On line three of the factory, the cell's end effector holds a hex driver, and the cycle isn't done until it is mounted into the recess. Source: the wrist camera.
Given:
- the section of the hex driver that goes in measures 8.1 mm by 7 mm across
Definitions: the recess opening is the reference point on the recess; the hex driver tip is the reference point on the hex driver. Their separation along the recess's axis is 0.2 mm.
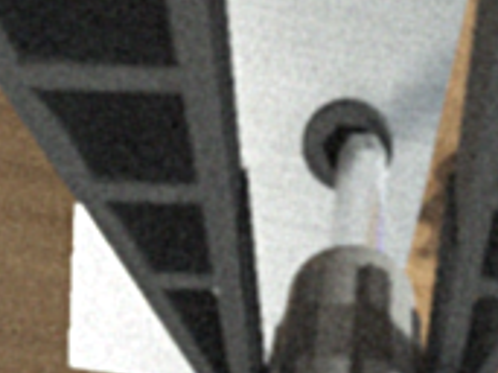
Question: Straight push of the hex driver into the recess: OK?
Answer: No. Twist the hex driver 9° clockwise, as seen from its tail end. Move the hex driver 3 mm left and 1 mm to the near side. Then guide it straight in.
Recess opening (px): [347, 148]
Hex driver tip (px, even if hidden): [363, 152]
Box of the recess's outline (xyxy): [323, 125, 370, 171]
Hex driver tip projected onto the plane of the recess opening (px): [363, 152]
